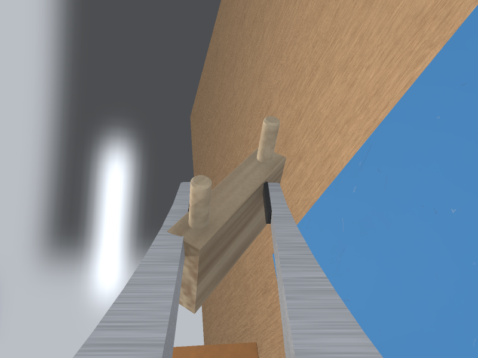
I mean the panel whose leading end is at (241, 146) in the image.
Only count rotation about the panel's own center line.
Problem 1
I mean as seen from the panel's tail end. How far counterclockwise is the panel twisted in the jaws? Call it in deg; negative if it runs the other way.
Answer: 32
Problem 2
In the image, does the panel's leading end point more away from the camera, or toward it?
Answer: toward
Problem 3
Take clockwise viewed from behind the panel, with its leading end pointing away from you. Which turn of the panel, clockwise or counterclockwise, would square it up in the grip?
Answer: clockwise
